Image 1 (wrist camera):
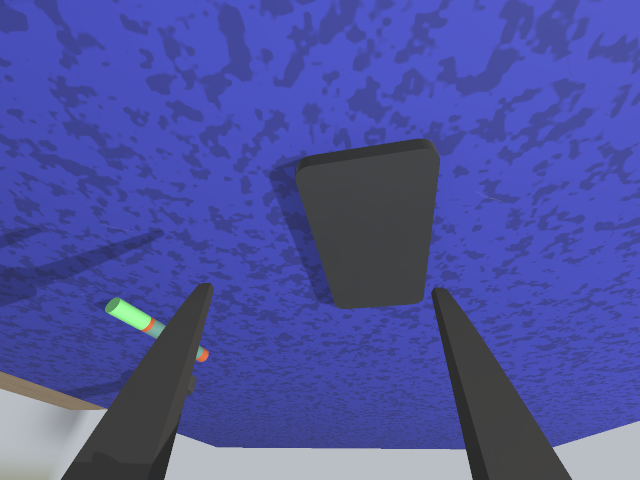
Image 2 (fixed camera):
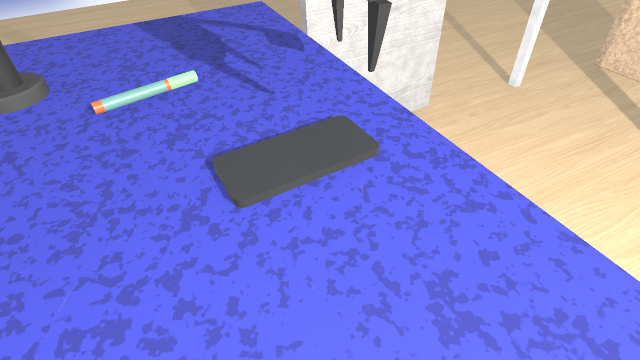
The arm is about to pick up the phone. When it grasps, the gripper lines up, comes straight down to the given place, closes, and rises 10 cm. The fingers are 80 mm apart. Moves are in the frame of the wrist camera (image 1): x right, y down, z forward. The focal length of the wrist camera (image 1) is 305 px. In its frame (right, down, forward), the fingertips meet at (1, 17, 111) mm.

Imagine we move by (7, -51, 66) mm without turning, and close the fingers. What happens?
A finger hits the phone on the way in.
